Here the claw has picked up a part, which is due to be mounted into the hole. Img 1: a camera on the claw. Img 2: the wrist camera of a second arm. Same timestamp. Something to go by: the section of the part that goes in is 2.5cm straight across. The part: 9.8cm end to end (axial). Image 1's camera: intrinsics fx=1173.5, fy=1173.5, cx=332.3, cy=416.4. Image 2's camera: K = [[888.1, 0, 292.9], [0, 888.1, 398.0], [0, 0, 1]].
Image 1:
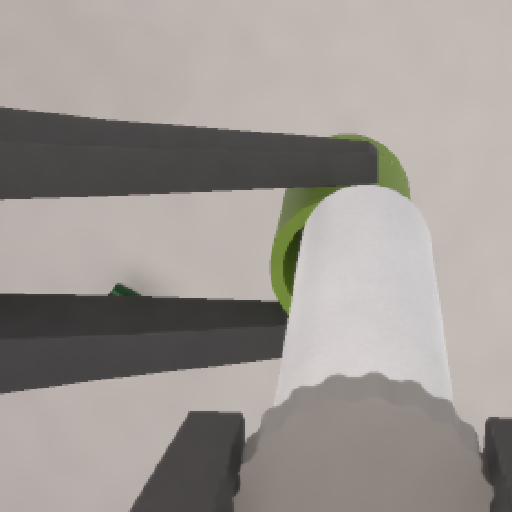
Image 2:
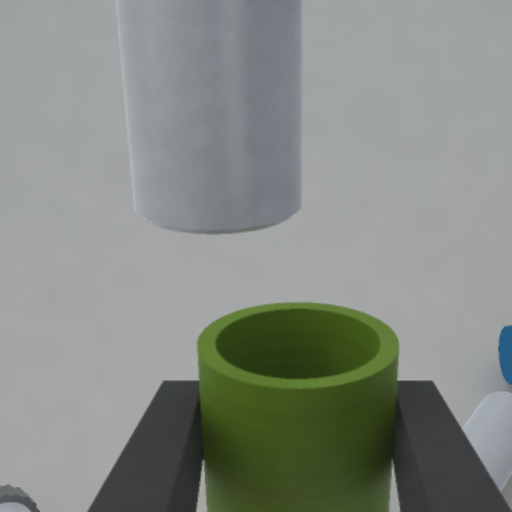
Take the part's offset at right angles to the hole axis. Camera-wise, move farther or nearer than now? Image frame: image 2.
Nearer
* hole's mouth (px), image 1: (343, 270)
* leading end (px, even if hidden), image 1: (365, 246)
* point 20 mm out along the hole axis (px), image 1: (341, 305)
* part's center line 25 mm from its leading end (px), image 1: (365, 293)
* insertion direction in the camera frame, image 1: [0.03, -0.46, 0.89]
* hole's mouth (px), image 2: (297, 341)
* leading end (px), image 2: (219, 210)
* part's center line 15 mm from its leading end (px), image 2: (214, 106)
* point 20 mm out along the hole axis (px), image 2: (298, 215)
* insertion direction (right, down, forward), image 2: [0.00, 0.88, 0.48]
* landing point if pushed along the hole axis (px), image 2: (224, 328)
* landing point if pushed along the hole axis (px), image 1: (366, 216)
